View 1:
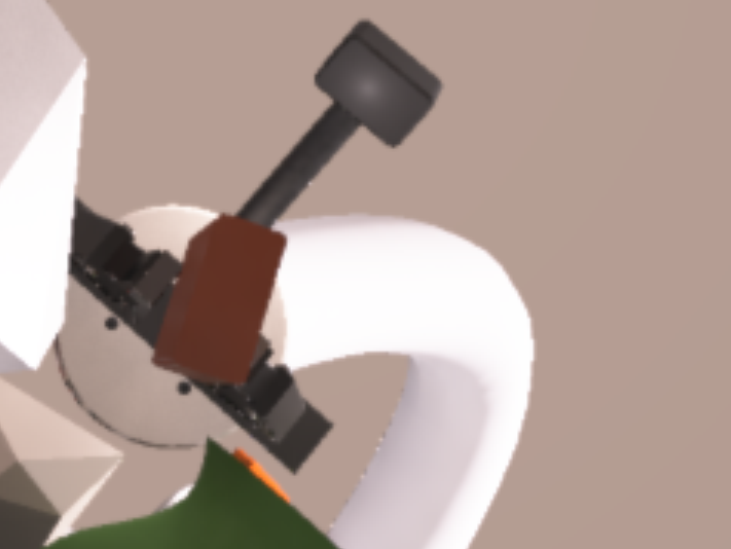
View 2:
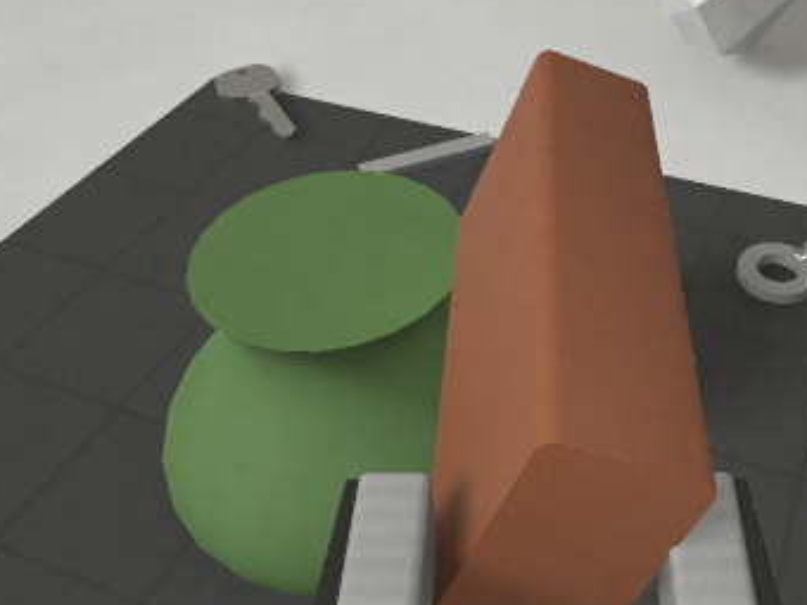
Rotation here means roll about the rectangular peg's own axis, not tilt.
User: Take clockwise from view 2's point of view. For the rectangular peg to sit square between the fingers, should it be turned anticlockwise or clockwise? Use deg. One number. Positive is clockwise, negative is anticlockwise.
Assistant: -23
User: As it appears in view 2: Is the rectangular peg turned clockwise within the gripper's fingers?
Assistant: Yes
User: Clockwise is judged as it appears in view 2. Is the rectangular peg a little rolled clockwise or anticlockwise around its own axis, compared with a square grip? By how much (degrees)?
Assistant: Clockwise, 23°
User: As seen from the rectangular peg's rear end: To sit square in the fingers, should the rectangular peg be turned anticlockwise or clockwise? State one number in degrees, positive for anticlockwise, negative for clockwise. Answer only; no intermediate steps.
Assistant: 23
